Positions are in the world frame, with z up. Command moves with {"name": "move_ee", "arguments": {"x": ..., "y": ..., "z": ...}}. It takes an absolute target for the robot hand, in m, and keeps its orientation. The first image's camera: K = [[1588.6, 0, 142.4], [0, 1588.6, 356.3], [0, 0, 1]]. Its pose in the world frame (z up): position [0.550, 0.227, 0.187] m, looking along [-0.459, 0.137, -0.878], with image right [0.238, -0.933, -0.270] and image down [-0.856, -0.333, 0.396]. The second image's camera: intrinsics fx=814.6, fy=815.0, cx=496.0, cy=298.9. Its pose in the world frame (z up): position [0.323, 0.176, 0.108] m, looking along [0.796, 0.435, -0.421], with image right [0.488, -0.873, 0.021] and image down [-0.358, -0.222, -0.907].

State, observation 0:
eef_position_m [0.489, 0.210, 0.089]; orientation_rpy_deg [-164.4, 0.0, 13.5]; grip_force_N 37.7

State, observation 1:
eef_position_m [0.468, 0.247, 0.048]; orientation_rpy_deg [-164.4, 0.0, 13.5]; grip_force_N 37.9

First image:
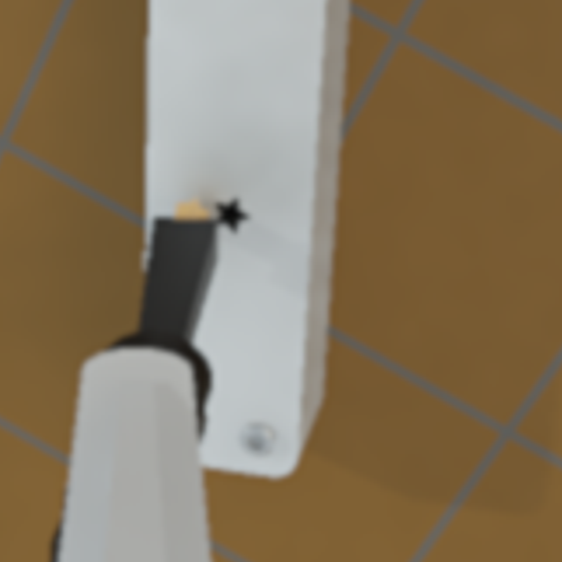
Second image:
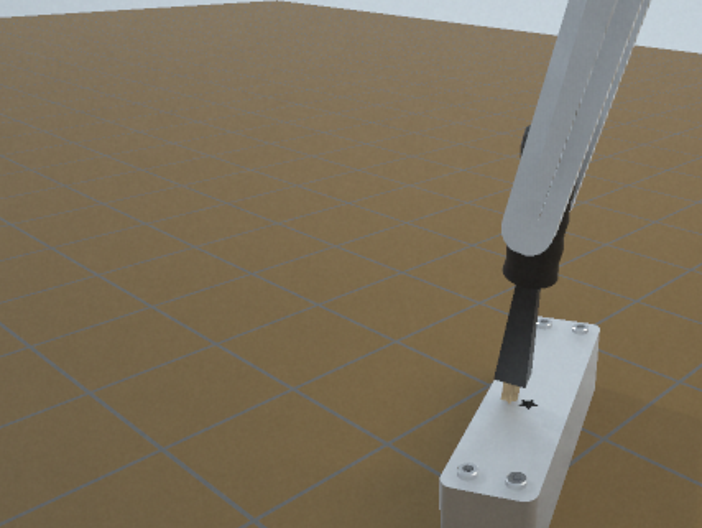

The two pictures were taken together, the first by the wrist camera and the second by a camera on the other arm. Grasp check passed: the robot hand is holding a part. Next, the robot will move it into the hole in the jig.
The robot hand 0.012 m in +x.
{"name": "move_ee", "arguments": {"x": 0.480, "y": 0.247, "z": 0.048}}
